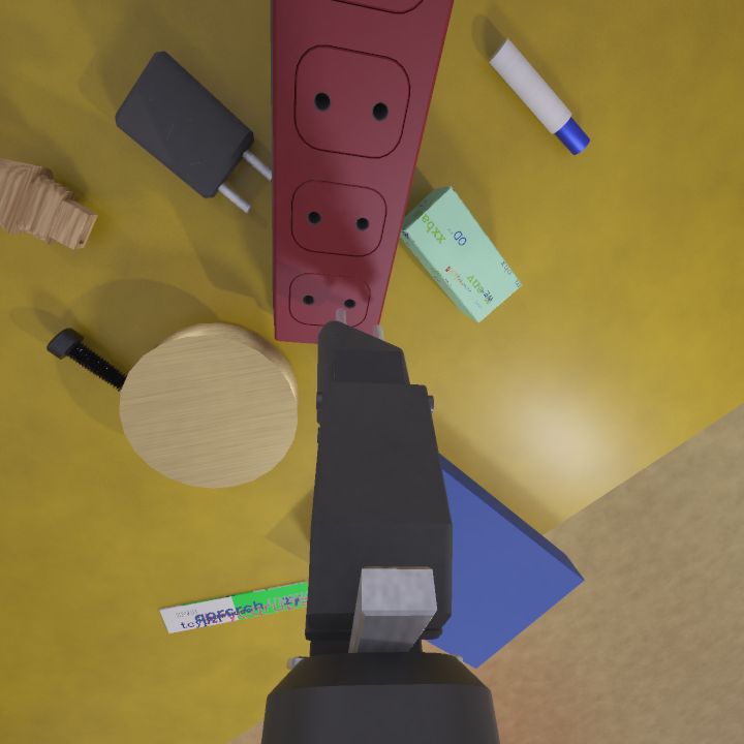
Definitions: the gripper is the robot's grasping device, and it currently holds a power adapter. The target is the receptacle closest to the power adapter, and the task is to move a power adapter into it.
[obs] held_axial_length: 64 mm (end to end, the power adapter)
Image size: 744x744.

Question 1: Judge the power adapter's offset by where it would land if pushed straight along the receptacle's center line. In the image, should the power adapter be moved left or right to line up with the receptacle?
Left
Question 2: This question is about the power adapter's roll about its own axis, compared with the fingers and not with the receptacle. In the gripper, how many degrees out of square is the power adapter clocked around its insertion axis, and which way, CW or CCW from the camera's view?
28° CW
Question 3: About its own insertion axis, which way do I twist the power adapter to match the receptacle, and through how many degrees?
Counterclockwise, through 22 degrees.
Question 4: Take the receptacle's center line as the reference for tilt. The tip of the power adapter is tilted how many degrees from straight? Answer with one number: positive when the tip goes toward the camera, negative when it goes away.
-3°
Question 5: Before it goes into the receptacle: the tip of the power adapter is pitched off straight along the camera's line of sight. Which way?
Away from the lens
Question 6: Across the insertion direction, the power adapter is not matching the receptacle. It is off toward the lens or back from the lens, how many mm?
Back from the lens, 1.9 mm.
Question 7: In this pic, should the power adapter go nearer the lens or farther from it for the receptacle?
Nearer
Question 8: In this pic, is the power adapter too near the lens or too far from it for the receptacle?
Too far
